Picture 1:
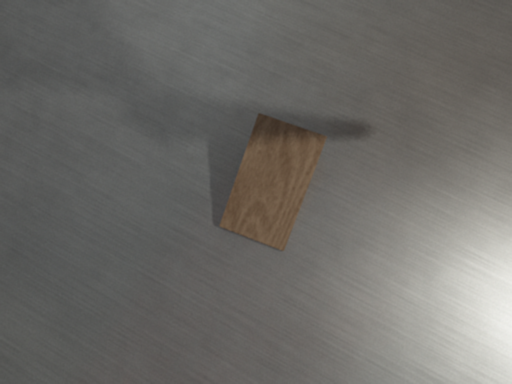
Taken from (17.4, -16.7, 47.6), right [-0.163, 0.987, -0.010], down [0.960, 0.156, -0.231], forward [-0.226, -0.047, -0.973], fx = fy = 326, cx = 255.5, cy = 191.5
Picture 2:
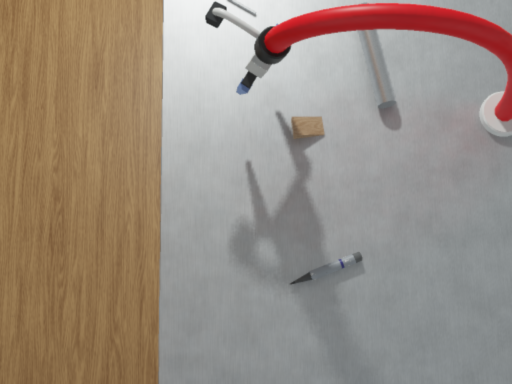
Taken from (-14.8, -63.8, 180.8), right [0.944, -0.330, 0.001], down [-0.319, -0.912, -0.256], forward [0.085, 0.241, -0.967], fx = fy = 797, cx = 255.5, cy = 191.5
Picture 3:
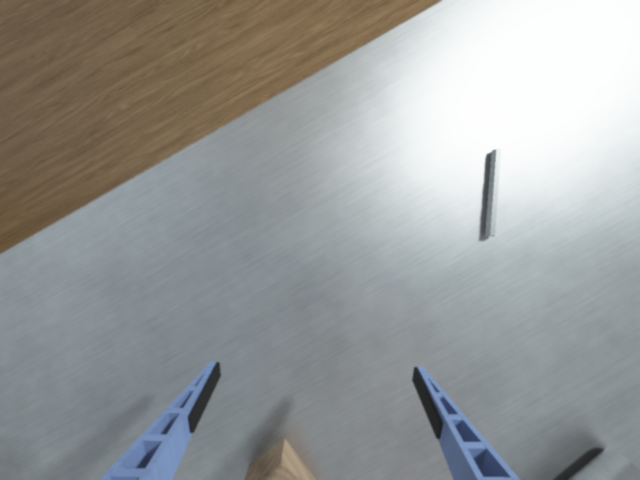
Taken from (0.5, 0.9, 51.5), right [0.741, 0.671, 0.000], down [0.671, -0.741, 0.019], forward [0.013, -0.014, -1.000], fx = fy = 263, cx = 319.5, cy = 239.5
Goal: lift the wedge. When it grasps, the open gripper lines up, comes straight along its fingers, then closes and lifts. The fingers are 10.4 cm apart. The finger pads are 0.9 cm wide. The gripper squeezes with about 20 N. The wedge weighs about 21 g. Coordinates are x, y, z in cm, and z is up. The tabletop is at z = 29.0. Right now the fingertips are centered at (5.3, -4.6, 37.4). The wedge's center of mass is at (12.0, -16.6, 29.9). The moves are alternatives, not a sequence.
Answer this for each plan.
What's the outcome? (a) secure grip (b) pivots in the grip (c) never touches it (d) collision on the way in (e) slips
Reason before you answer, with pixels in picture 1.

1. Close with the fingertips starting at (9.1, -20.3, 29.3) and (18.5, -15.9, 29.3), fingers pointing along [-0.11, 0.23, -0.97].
Open fingertips: (221, 120) and (270, 291)
Their height above the table: 0.3 cm
Way in: clear.
The fingers overlap it by 1.0 cm from their tips.
They meet a corner or a slope.
That's too steep for friction to hold.
Answer: e

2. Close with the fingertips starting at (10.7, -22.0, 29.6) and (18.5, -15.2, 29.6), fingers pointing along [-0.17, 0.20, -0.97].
Open fingertips: (188, 138) and (283, 295)
Their height above the table: 0.6 cm
Way in: clear.
The fingers overlap it by 0.2 cm from their tips.
They meet a corner or a slope.
That's too steep for friction to hold.
Answer: e
